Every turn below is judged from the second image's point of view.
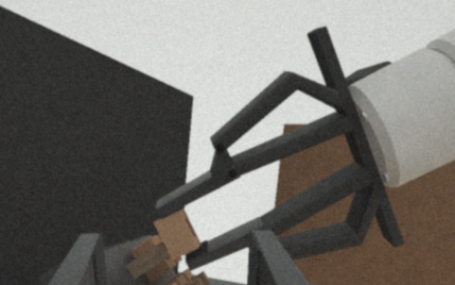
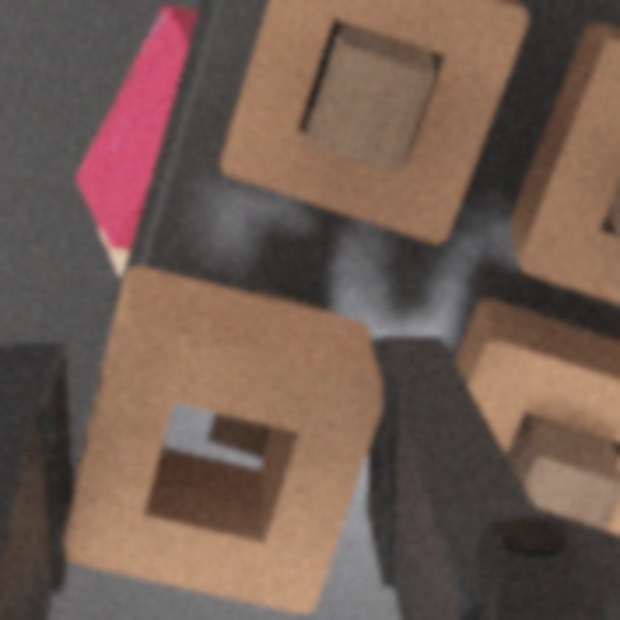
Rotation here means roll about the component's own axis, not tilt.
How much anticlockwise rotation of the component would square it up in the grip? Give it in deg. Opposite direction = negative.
16
